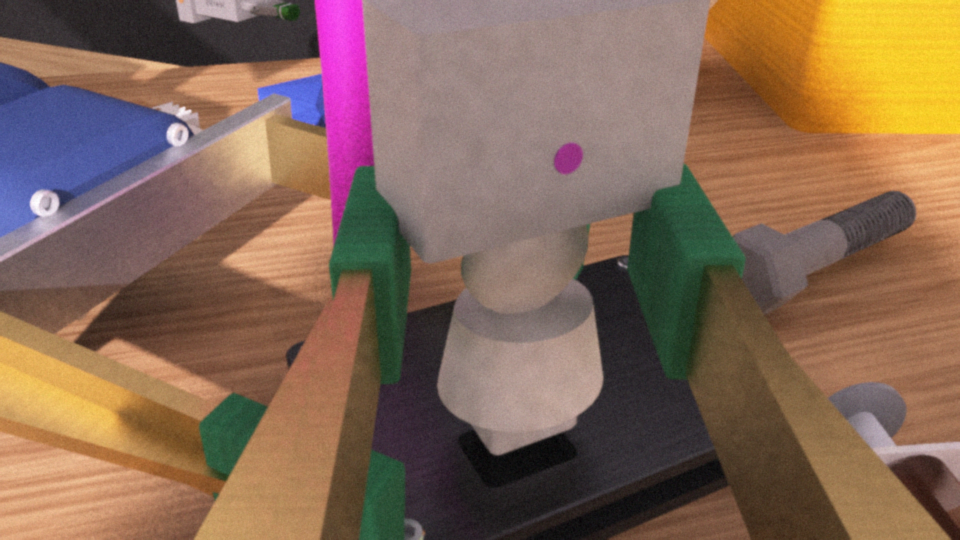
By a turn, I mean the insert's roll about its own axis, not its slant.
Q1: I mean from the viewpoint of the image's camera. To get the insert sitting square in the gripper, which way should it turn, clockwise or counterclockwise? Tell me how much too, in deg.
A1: clockwise, 25.0°
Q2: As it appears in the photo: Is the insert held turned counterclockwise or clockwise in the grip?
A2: counterclockwise
